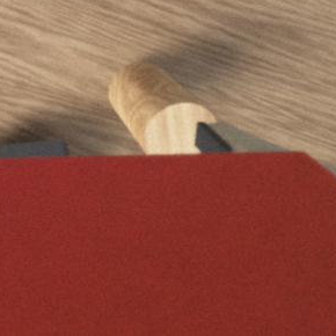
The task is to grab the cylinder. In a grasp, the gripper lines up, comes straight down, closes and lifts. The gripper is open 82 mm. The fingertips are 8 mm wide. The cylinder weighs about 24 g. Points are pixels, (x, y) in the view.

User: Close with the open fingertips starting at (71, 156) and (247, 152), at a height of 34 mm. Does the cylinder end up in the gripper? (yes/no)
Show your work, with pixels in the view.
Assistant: Way in: clear.
The fingers overlap it by 16 mm from their tips.
They meet a corner or a slope.
That's too steep for friction to hold.
Answer: no
